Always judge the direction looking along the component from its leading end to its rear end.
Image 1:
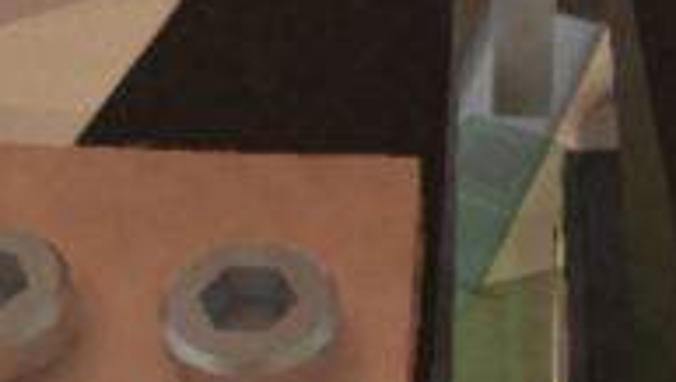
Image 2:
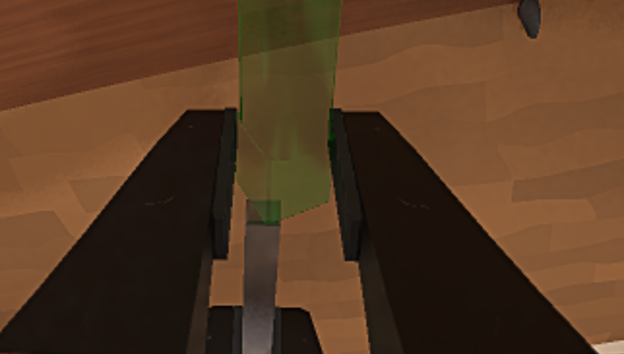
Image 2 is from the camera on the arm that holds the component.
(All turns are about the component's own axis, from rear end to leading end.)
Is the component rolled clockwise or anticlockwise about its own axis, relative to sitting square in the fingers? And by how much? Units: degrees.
clockwise, 28°
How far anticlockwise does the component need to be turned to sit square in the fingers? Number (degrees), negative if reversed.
+28
